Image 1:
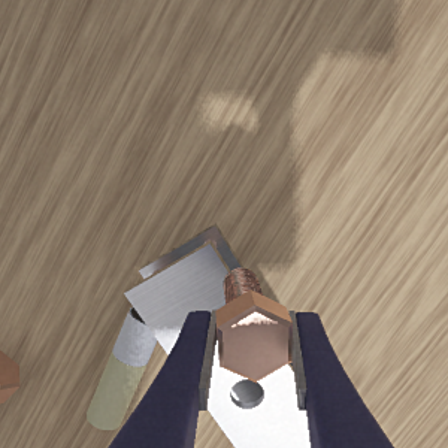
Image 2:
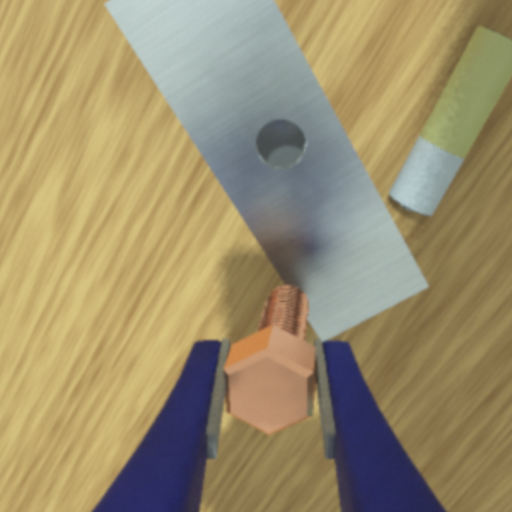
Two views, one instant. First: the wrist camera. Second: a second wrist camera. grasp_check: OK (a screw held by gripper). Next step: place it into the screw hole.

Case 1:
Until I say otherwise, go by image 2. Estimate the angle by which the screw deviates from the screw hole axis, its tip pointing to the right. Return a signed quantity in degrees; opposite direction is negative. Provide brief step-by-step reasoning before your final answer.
Tip at [287, 303]
30 mm back along its center line: [276, 357]
If it were straight, that would be at [290, 357]
The difference has a component of 13.8 px to the left
At about 4.31 px/mm, that's 13.8 / 4.31 = 3.2 mm
Its tail end leans asin(3.2 / 30) = 6° that way, so its tip points to the right
So: 6
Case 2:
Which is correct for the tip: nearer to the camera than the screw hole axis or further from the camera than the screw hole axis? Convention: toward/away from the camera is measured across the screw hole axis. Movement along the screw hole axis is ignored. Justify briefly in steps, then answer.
Image 2: tip at [287, 303], screw hole at [280, 145]
Image 1: tip at [240, 284], screw hole at [247, 394]
Let g be the gap along the axis, d the offset away from image 2's camera, and s the offset to the right in image 2
s ≈ 0.1 mm
In image 2 it looks 42.2 mm out along the axis: 0.19 g + 0.98 d = 42.2
In image 1 it looks -35.3 mm out along the axis: 0.52 g - 0.85 d + 0.06 s = -35.3
Solving: g = 1.9 mm, d = 42.7 mm
So: Further
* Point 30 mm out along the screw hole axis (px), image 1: [245, 446]
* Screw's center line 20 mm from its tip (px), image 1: [246, 307]
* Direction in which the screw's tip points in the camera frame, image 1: [-0.13, -0.34, 0.93]
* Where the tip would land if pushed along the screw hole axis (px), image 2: [287, 300]
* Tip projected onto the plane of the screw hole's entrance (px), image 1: [241, 282]
